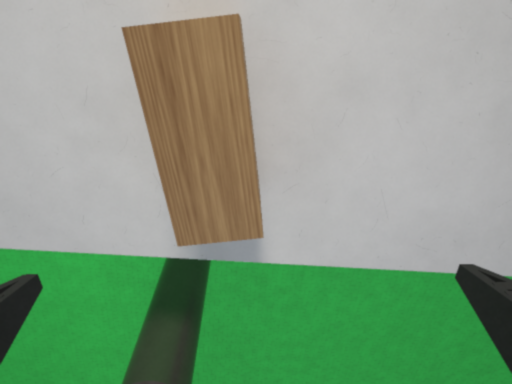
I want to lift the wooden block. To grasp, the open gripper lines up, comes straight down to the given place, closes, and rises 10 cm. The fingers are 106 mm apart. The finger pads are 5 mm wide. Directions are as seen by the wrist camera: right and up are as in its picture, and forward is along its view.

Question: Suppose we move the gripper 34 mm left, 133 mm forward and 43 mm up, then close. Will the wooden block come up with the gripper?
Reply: Yes.

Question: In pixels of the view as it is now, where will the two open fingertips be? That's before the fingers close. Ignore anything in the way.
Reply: (121, 161) and (282, 158)

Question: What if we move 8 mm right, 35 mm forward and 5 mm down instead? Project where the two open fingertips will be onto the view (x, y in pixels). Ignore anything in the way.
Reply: (126, 267) and (419, 260)

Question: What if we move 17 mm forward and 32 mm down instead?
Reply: (77, 370) and (422, 360)

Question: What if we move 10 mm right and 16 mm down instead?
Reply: (80, 346) and (496, 334)

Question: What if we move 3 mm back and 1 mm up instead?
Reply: (32, 281) and (464, 271)
